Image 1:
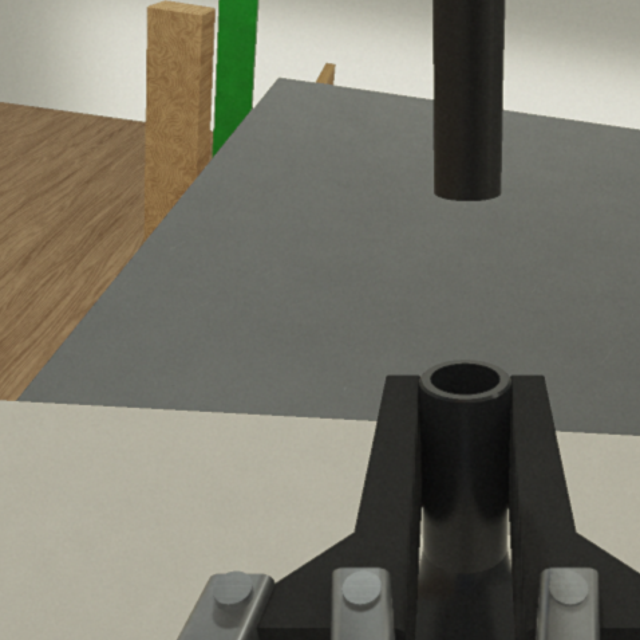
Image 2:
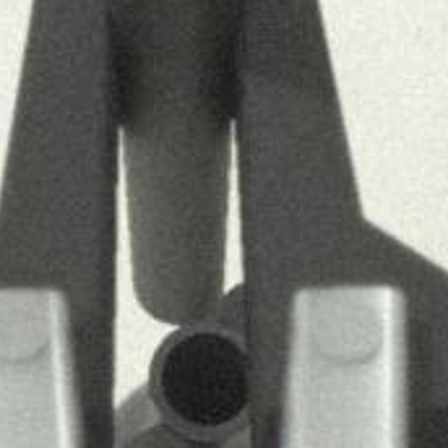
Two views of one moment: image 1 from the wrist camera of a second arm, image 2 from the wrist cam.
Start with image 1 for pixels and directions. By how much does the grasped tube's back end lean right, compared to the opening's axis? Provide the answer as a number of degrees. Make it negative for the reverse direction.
+0.3

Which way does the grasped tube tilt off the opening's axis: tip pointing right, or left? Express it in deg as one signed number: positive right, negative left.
-0.3

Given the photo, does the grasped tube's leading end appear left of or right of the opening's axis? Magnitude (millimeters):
Right, 0.3 mm

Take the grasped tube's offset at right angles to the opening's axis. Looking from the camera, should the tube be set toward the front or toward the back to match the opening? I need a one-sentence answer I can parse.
It should be set toward the front.

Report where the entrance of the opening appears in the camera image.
(465, 378)

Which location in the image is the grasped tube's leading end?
(467, 192)

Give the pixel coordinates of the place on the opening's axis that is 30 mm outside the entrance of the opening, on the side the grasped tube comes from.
(465, 186)

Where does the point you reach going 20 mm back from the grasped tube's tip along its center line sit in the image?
(468, 49)

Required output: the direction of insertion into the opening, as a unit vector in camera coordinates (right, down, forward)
[0.00, 0.93, 0.38]

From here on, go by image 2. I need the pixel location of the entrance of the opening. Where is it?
(207, 378)

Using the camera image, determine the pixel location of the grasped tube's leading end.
(178, 279)

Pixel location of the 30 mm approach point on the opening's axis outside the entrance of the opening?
(209, 295)

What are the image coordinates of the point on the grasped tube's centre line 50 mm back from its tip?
(176, 71)

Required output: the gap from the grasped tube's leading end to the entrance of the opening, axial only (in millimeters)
28.1 mm

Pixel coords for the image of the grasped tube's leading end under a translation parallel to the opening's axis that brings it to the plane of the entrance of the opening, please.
(179, 358)

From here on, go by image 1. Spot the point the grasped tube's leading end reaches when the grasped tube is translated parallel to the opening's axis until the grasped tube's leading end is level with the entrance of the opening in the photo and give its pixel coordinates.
(467, 367)

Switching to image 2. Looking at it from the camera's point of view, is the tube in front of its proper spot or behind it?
behind
